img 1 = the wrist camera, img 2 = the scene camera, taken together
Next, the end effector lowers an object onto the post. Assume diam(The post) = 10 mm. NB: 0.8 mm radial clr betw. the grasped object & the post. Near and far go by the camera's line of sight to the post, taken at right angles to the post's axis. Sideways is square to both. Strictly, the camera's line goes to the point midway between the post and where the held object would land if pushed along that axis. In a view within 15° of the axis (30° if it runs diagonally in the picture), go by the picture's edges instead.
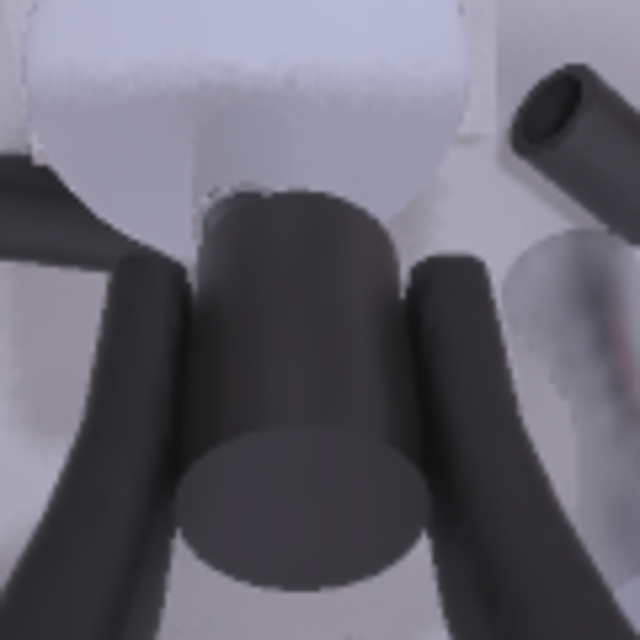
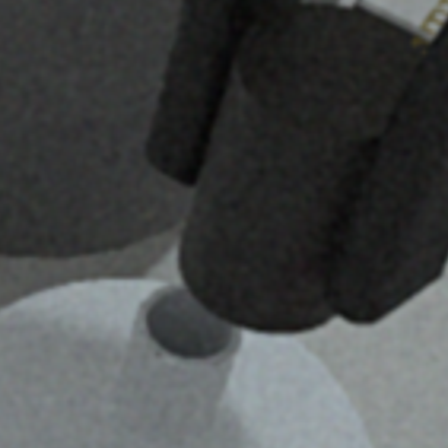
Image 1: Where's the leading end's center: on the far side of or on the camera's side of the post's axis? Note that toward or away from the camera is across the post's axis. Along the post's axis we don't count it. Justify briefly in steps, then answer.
Image 1: leading end at x=297, y=272, post at x=248, y=229
Image 2: leading end at x=265, y=269, post at x=190, y=324
Let g be the gap along the axis, d the offset away from image 1's camera, and s the offset to the right in image 1
s ≈ 3.9 mm
In image 1 it looks 3.5 mm out along the axis: 0.61 g + 0.79 d - 0.02 s = 3.5
In image 2 it looks 6.7 mm out along the axis: 0.62 g - 0.69 d - 0.38 s = 6.7
Solving: g = 9.8 mm, d = -3.0 mm
So: Camera's side

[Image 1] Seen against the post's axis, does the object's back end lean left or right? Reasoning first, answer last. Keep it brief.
Leading end at x=297, y=272
20 mm back along its center line: x=301, y=448
If it were straight, that would be at x=309, y=458
The difference has a component of 8.6 px left
At about 15.11 px/mm, that's 8.6 / 15.11 = 0.6 mm
Its back end leans asin(0.6 / 20) = 2° that way, so its leading end points right
So: Left
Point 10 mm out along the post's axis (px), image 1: x=249, y=304
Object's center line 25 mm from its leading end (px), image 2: x=329, y=78
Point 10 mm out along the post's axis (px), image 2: x=210, y=259
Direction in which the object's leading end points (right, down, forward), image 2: [-0.01, 0.60, 0.80]
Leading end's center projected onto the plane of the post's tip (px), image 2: x=243, y=332
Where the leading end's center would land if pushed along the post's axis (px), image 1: x=293, y=199

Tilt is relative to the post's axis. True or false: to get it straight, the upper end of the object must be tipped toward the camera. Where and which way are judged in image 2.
True

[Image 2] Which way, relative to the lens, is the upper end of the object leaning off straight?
Away from the lens
